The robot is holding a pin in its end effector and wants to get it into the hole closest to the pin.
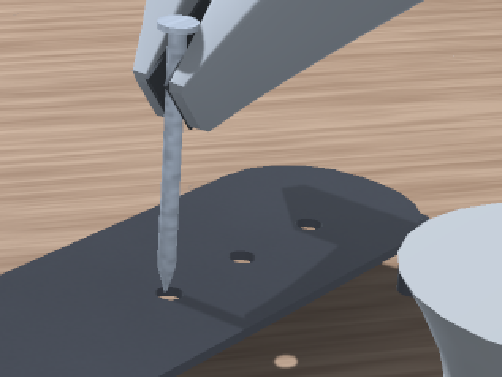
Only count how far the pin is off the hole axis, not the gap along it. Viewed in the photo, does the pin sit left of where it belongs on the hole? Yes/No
Yes
